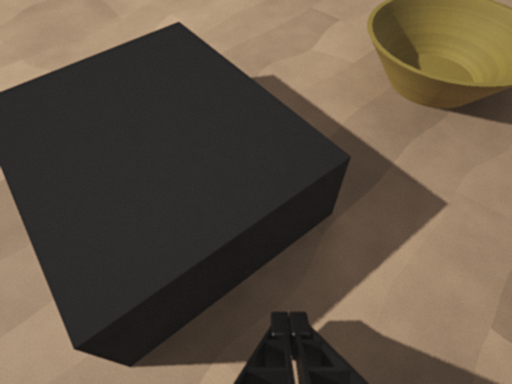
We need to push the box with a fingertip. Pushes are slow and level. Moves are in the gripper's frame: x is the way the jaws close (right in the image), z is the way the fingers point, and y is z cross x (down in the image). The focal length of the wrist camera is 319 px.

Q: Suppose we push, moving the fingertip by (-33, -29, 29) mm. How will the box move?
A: It slides along with almost no turn.

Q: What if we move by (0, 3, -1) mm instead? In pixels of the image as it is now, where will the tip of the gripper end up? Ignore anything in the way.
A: (288, 331)
